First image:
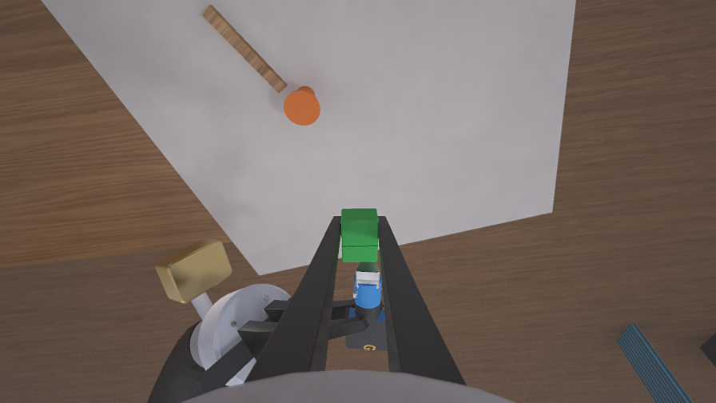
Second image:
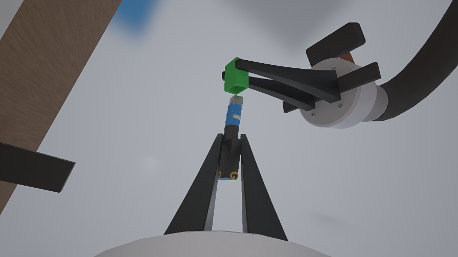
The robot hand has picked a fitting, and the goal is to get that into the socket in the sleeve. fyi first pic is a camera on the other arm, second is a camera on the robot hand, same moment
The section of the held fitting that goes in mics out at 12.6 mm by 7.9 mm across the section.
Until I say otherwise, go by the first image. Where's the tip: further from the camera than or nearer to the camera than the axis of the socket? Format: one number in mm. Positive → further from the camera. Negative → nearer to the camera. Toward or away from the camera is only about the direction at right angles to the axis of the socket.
-3
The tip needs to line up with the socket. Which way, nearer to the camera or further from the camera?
further
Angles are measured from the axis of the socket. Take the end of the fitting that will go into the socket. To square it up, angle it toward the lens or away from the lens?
Away from the lens
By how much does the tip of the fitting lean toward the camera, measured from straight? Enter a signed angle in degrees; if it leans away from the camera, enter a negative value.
8°
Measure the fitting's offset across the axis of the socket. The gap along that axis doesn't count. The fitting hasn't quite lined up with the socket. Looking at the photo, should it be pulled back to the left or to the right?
It should be pulled back to the left.
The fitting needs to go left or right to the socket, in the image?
Left
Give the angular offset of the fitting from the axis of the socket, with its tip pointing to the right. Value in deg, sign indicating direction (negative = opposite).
0
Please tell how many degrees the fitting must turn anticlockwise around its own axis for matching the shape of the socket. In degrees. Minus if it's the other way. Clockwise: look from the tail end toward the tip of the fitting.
-7
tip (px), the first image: [368, 266]
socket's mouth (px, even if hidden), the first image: [359, 254]
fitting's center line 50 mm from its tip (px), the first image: [367, 326]
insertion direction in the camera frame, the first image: [0.00, -0.90, -0.44]
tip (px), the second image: [236, 98]
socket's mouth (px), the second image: [236, 89]
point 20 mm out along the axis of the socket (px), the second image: [235, 112]
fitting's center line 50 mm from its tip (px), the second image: [227, 156]
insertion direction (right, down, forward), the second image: [0.02, -0.96, 0.26]
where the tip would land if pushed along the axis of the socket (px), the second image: [236, 92]
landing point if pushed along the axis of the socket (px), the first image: [368, 258]
